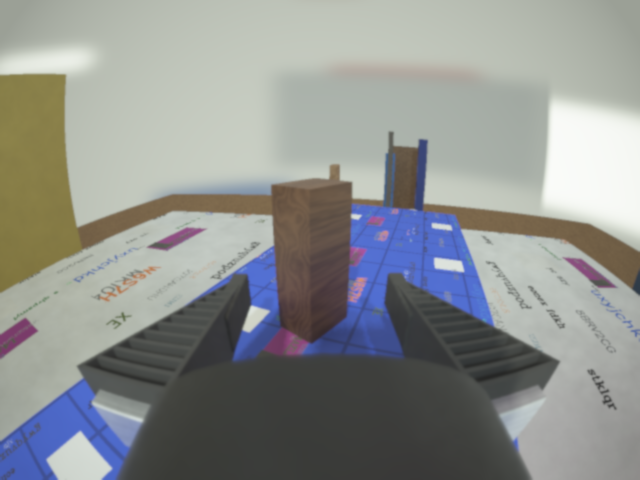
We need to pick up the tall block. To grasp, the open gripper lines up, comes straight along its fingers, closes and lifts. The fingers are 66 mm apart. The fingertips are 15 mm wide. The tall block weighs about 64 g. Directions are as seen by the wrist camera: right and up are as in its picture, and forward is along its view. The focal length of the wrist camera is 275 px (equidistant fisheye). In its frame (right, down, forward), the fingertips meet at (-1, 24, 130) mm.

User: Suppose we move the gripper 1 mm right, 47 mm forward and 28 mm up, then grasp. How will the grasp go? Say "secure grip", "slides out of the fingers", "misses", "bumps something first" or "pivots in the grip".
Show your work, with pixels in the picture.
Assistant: Open fingertips: (268, 233) and (370, 233)
Their height above the table: 62 mm
Way in: clear.
The fingers overlap it by 35 mm from their tips.
Width at the pads: 46 mm
Once gripped, the pads press on it head-on.
Weight: about 64 g
Center of mass: (313, 259)
The pads can hold that.
Answer: secure grip

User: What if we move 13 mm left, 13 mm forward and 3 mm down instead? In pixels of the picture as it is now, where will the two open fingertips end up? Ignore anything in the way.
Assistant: (233, 289) and (356, 289)

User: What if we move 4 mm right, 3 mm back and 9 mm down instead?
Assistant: (257, 308) and (394, 307)
